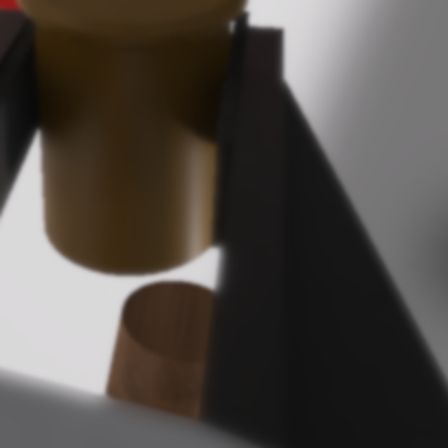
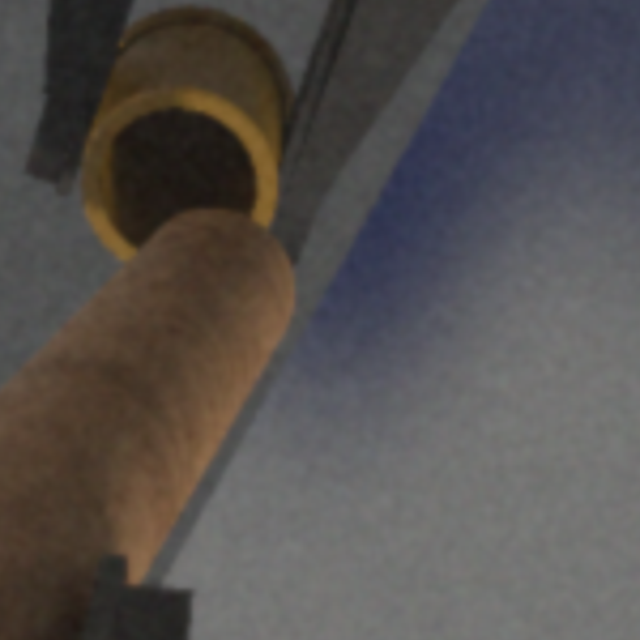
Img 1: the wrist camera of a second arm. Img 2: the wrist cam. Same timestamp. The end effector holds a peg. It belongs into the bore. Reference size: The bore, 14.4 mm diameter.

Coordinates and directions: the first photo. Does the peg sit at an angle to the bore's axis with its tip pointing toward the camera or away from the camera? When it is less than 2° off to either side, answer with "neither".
Away
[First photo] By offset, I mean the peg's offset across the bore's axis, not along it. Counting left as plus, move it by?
5.4 mm
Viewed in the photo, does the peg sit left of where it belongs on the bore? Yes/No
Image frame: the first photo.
No
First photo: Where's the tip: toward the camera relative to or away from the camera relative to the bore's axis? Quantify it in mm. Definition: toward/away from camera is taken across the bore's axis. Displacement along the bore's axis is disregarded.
2.4 mm away
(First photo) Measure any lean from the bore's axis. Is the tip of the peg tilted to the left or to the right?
The tip is tilted to the right.
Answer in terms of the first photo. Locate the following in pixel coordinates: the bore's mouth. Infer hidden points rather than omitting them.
(133, 221)
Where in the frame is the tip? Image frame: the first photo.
(183, 319)
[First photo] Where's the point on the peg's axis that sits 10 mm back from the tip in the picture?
(167, 388)
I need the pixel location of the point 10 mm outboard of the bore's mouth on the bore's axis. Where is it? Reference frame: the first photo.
(133, 297)
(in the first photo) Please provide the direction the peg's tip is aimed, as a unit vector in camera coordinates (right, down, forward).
[0.22, -0.88, -0.42]
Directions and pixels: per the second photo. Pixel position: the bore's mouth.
(178, 186)
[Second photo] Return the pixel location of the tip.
(215, 289)
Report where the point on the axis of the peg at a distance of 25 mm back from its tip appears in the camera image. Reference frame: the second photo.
(162, 358)
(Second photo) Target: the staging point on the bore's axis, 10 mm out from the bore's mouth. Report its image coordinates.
(172, 219)
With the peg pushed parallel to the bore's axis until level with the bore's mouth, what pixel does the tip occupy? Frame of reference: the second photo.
(221, 234)
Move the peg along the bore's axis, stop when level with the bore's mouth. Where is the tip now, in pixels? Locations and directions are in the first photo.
(186, 207)
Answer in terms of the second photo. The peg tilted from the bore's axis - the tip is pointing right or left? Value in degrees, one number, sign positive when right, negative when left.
8
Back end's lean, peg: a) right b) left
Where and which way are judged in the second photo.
b
